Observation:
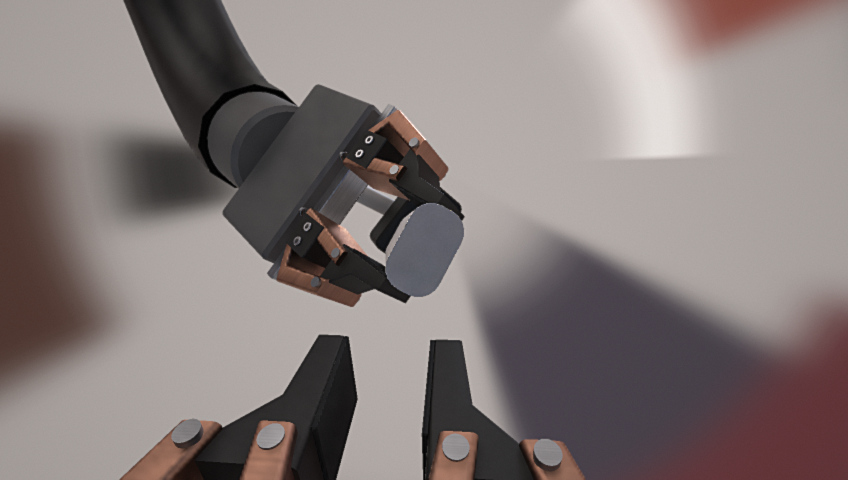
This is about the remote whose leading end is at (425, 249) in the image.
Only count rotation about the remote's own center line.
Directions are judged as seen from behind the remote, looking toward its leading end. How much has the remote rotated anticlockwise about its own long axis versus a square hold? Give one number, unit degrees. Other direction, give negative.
-6
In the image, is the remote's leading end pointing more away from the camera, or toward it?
Toward
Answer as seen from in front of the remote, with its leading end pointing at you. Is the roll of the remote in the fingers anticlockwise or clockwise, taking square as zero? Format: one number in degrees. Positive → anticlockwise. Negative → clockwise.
+6
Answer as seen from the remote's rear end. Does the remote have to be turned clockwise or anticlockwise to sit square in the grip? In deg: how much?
6° anticlockwise
